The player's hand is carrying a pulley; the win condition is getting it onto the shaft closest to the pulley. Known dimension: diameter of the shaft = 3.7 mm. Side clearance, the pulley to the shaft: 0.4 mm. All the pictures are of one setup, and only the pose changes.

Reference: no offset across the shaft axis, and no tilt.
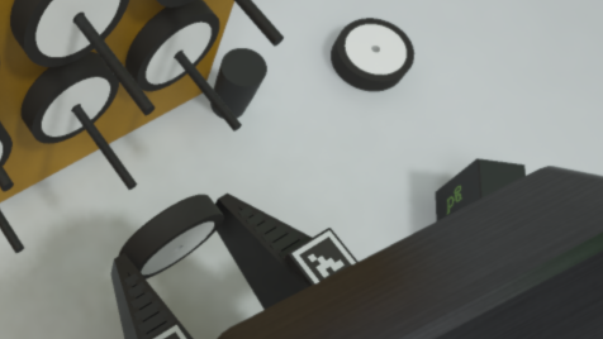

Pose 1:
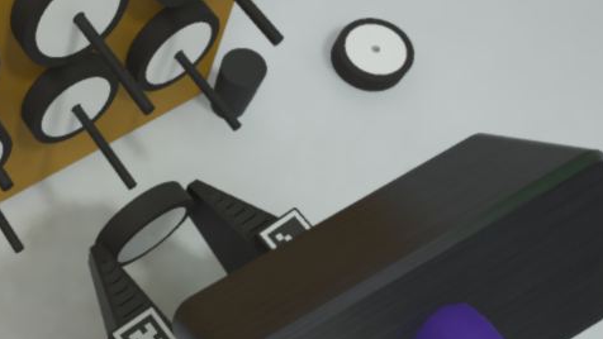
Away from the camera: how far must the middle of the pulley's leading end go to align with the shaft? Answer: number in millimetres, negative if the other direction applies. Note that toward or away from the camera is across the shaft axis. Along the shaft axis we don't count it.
-3

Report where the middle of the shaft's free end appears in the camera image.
[132, 186]

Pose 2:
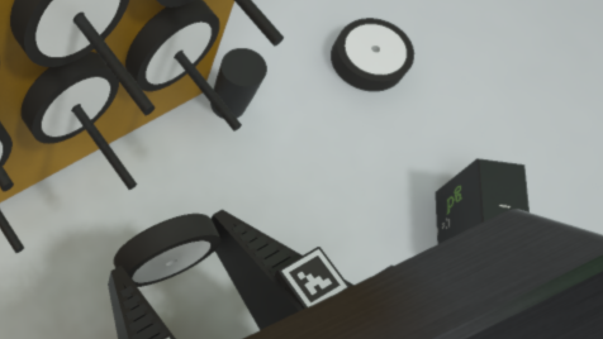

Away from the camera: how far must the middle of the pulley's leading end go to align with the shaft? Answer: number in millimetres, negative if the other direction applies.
-8

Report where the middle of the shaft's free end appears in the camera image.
[132, 186]

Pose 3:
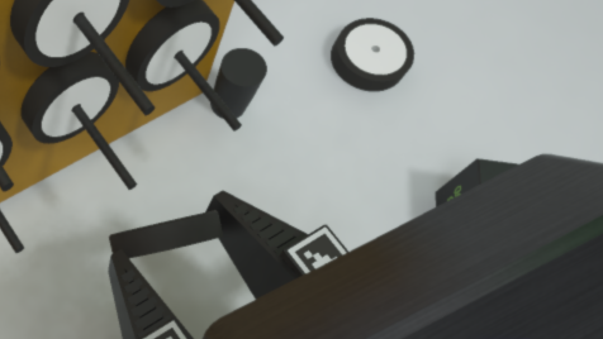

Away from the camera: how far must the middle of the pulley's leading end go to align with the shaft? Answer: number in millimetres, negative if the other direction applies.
3

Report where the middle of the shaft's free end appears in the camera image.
[132, 186]
